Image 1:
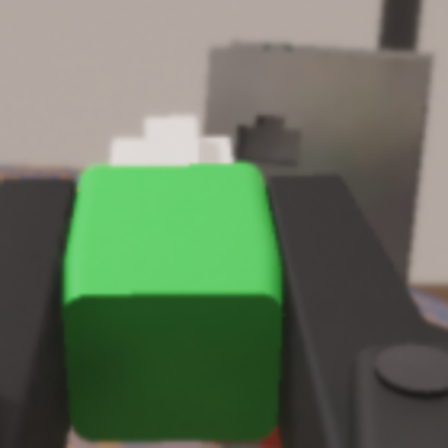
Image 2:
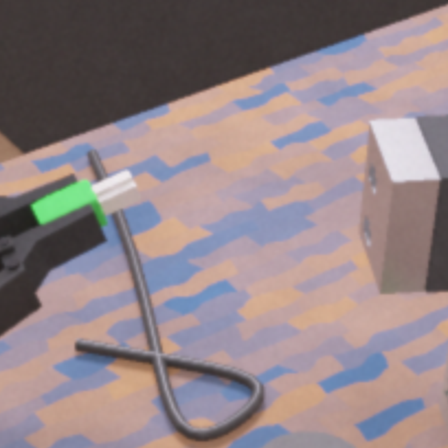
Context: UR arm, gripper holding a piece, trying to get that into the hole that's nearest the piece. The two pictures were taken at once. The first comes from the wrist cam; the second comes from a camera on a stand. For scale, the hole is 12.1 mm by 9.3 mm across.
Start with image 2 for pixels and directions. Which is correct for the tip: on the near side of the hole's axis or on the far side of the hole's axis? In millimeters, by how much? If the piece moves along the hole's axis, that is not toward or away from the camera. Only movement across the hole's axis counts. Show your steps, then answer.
Tip at (134, 184), hole at (372, 178)
Gap along the axis ≈ 91.1 mm
Pushed straight in, it lands at (373, 171)
Its miss has a component of 0.8 px to the near side
Scale that way ≈ 0.58 px/mm
Offset = 0.8 / 0.58 = 1.4 mm
=> near side, 1.4 mm

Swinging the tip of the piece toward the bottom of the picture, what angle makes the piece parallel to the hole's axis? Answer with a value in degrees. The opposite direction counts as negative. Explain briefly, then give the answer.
Tip at (134, 184)
10 mm back along its center line: (109, 195)
If it were straight, that would be at (107, 186)
The difference has a component of 9.7 px toward the bottom of the picture
At about 2.71 px/mm, that's 9.7 / 2.71 = 3.6 mm
Its rear end leans asin(3.6 / 10) = 21° that way, so its tip points toward the top of the picture
=> 21

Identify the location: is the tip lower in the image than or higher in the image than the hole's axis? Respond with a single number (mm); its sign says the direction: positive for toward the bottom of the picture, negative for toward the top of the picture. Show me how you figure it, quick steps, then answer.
Tip at (134, 184), hole at (372, 178)
Gap along the axis ≈ 91.1 mm
Pushed straight in, it lands at (373, 171)
Its miss has a component of 7.1 px toward the top of the picture
Scale that way ≈ 2.65 px/mm
Offset = 7.1 / 2.65 = 2.7 mm
=> -2.7

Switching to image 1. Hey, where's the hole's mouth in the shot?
(267, 146)

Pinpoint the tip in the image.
(171, 167)

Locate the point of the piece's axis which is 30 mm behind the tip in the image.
(172, 315)

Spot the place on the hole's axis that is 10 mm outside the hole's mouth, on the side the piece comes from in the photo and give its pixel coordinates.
(261, 149)

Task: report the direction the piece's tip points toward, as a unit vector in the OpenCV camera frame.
[-0.02, -0.48, 0.88]

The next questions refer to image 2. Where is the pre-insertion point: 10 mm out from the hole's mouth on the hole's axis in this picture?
(346, 179)

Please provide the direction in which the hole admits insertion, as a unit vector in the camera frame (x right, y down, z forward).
[0.99, -0.08, 0.13]

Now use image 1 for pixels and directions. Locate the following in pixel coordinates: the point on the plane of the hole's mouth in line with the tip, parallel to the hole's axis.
(266, 130)

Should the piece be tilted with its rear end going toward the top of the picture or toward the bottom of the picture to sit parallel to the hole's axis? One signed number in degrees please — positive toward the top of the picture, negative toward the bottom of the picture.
18
